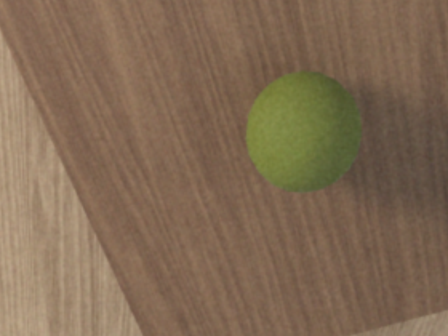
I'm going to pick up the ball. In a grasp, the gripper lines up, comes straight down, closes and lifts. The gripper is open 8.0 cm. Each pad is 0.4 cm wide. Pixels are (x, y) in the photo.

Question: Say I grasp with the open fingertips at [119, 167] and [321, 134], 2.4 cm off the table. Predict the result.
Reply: A finger hits the ball on the way in.
